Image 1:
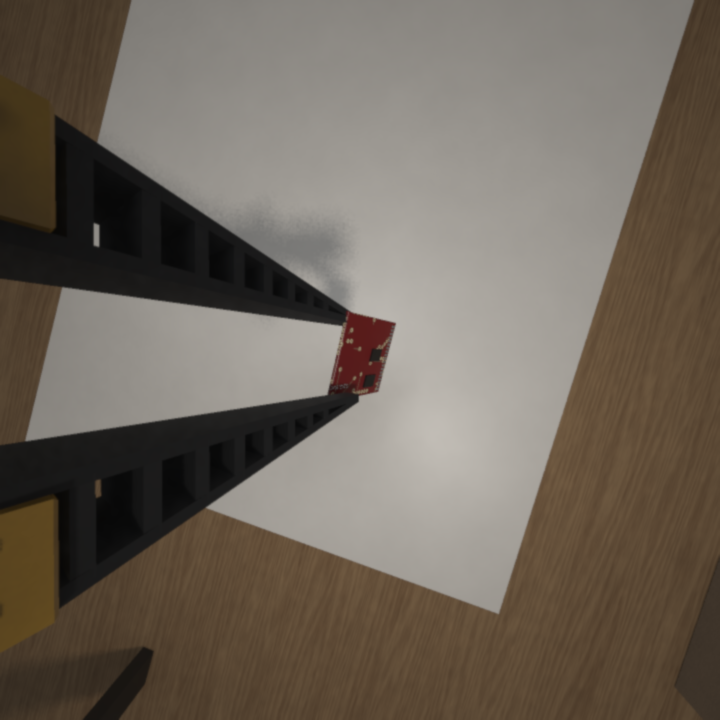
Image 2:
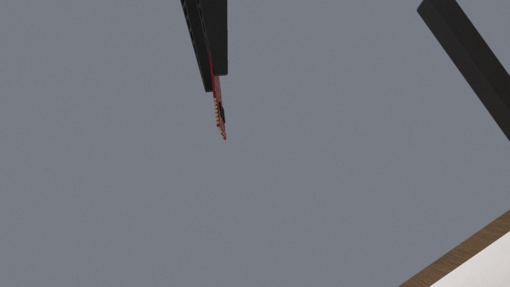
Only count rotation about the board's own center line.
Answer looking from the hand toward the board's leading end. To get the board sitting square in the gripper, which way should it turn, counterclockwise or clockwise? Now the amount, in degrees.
counterclockwise, 16 degrees
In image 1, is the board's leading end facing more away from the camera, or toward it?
away
